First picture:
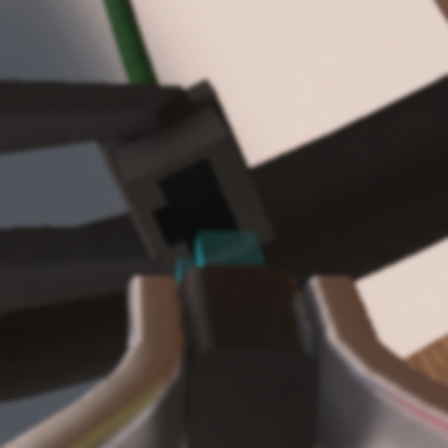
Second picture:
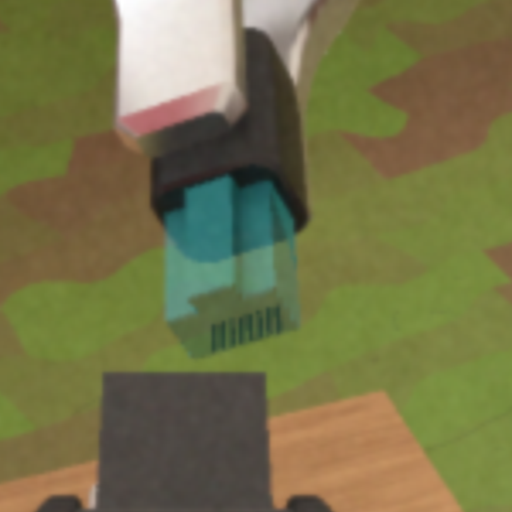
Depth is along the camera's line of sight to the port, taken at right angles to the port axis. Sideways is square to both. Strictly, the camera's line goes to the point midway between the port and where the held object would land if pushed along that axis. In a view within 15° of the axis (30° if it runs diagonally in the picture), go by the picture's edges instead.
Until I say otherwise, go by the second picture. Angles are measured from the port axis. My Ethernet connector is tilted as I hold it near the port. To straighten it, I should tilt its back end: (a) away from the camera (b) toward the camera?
a

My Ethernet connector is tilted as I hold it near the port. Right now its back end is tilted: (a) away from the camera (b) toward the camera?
b

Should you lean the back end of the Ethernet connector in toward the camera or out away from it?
away

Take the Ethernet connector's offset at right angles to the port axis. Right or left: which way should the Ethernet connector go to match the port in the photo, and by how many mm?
Left, 5 mm

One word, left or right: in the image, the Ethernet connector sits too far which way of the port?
right

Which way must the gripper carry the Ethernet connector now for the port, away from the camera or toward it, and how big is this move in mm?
Away from the camera, 1 mm.
